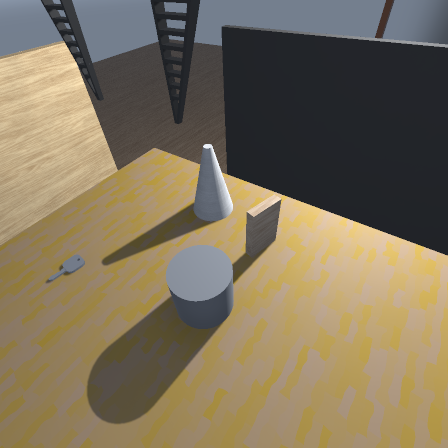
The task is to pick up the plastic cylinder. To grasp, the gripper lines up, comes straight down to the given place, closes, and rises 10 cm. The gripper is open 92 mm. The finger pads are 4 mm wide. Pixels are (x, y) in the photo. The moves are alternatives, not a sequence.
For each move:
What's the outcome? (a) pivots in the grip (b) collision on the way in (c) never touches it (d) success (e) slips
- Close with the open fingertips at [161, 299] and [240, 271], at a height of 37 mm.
d
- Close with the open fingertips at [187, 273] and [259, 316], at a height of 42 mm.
b
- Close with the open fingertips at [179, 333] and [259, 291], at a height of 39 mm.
c
